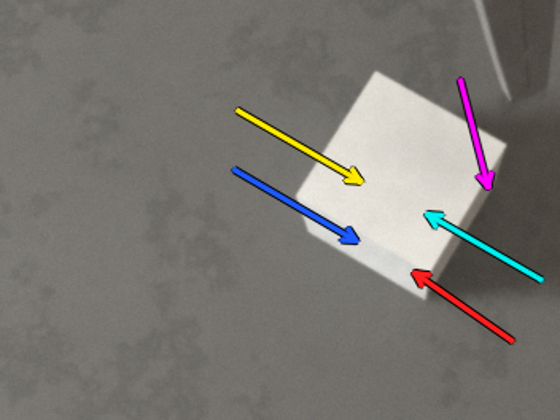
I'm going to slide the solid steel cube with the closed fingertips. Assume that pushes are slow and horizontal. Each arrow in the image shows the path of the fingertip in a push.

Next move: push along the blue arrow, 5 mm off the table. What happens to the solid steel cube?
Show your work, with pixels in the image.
The push goes from [234, 169] to [356, 240].
In the image, it goes mostly right.
The center of mass is at [401, 190]. Projected to the push's height, it's at [401, 205].
The push's line passes below the center of mass.
Pushing right, below the center of mass, turns it counterclockwise.
Answer: It slides, and turns counterclockwise by about 25° (seen from above).
